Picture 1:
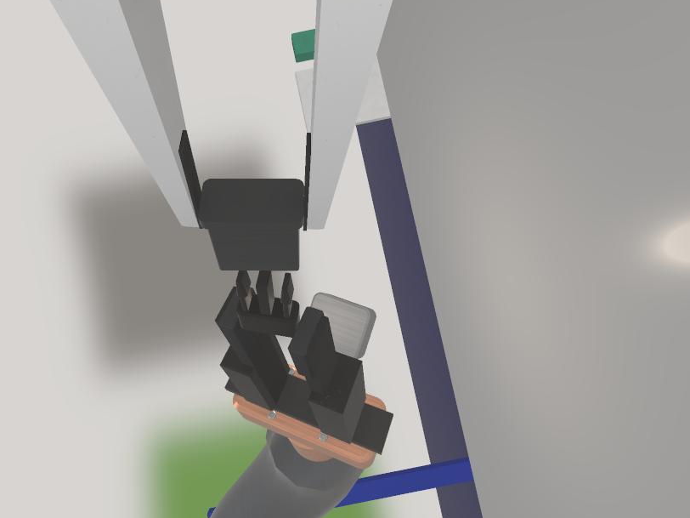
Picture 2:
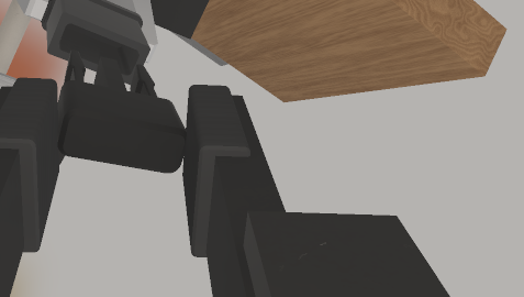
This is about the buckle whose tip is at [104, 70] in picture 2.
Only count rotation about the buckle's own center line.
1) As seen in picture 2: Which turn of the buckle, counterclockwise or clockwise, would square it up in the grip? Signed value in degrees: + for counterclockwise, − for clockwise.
13

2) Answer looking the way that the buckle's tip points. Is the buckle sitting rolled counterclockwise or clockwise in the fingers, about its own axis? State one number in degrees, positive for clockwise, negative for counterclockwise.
13

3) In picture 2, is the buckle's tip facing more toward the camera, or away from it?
Away
